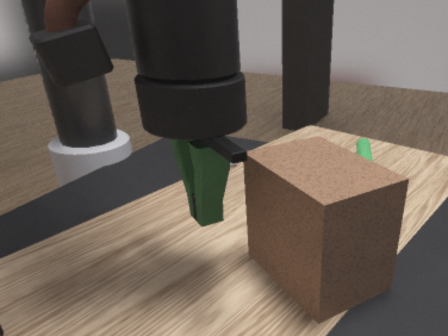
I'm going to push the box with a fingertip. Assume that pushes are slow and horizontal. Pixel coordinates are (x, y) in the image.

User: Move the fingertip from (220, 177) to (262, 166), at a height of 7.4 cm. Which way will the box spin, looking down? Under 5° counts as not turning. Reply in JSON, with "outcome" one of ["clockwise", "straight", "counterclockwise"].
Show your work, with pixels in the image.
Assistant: In the image, it goes mostly right.
The center of mass is at (318, 221). Projected to the push's height, it's at (320, 182).
The push's line passes above the center of mass.
Pushing right, above the center of mass, turns it clockwise.
Answer: {"outcome": "clockwise"}
